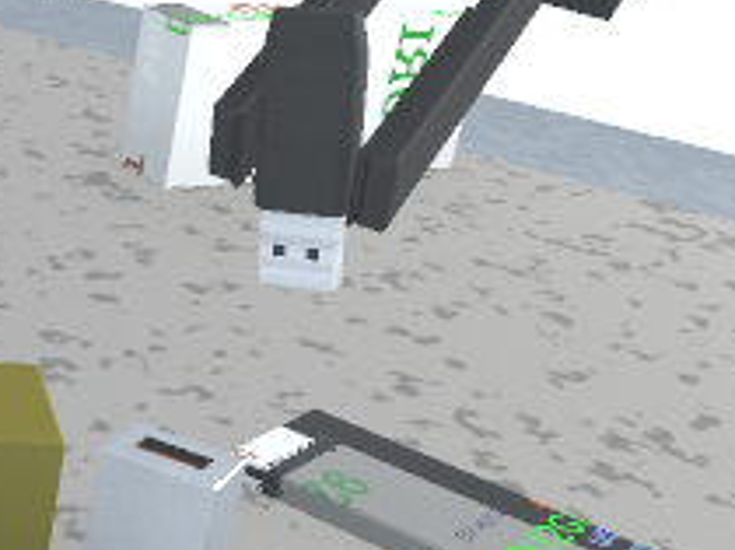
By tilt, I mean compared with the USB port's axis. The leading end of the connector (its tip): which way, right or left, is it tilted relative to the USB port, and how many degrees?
Right, 8°

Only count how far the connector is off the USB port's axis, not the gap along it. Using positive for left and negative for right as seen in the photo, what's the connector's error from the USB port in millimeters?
-14 mm

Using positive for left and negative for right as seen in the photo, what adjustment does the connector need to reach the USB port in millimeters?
+14 mm

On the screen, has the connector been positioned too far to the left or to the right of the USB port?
It has been positioned too far to the right.

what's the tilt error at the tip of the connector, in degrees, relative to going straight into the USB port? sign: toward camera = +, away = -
+3°

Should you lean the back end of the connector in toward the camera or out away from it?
toward

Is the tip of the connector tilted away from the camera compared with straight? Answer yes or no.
no
